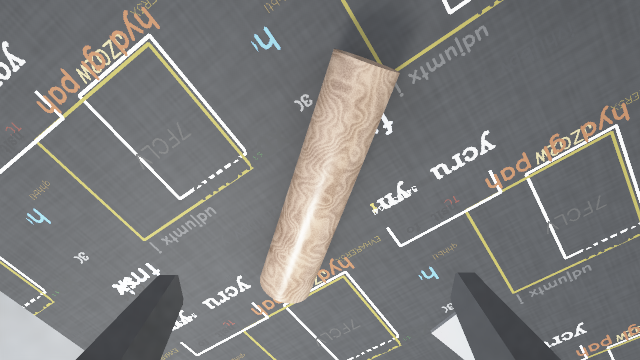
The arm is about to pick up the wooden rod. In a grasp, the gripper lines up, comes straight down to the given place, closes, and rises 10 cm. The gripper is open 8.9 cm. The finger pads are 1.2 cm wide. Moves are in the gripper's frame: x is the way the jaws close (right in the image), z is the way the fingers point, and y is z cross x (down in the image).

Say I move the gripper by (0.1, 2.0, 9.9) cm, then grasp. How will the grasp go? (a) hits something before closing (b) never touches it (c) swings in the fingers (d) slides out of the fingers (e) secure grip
d
